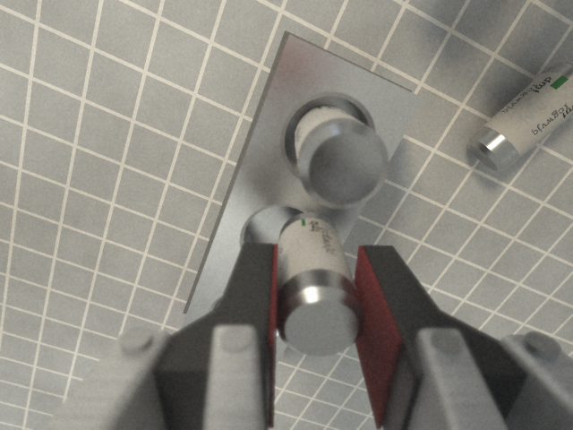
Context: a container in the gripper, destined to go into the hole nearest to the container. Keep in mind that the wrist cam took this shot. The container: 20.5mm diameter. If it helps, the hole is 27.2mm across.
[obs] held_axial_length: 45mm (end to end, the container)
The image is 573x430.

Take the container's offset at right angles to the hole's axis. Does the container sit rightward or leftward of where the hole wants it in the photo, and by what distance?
Rightward, 9 mm

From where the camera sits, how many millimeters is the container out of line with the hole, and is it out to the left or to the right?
9 mm, to the right

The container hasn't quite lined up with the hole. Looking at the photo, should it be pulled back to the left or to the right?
It should be pulled back to the left.

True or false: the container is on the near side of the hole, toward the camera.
True

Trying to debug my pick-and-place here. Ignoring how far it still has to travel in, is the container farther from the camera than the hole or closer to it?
Closer
